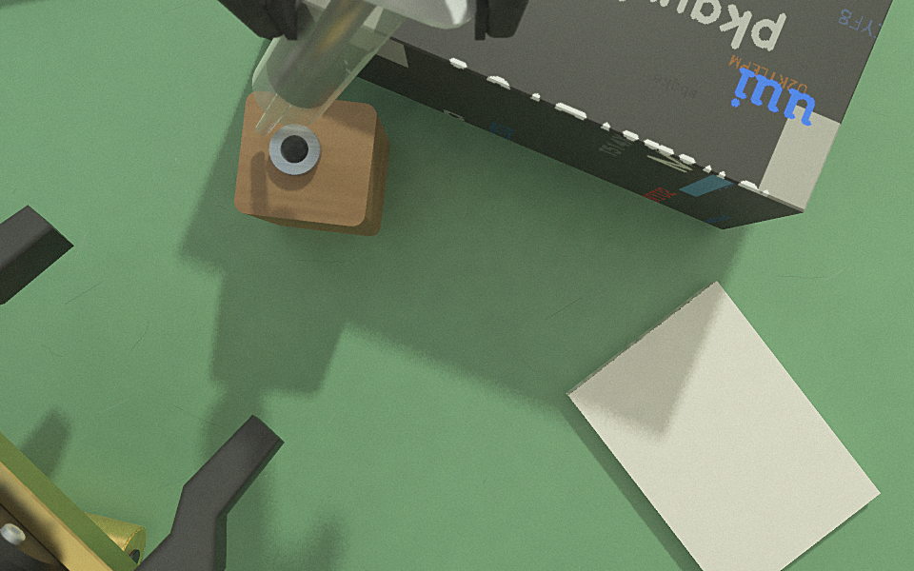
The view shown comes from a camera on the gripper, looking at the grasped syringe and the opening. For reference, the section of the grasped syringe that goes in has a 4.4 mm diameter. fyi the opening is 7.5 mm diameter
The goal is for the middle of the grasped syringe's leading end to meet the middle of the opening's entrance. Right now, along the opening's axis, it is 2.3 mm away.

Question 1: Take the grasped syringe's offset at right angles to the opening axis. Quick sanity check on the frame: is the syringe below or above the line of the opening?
Above

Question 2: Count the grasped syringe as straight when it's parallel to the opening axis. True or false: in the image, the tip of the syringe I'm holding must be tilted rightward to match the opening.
True

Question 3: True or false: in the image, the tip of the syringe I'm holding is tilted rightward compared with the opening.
False

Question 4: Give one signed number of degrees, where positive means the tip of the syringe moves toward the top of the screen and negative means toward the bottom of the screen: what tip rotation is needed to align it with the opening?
10
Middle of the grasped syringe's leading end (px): x=262, y=129
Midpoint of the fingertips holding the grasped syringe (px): x=386, y=10
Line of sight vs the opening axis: 17 deg
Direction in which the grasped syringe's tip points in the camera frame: [-0.50, 0.17, 0.85]
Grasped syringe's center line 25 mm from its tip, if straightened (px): x=231, y=104
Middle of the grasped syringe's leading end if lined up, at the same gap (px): x=292, y=147
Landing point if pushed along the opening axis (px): x=264, y=131
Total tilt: 32 deg
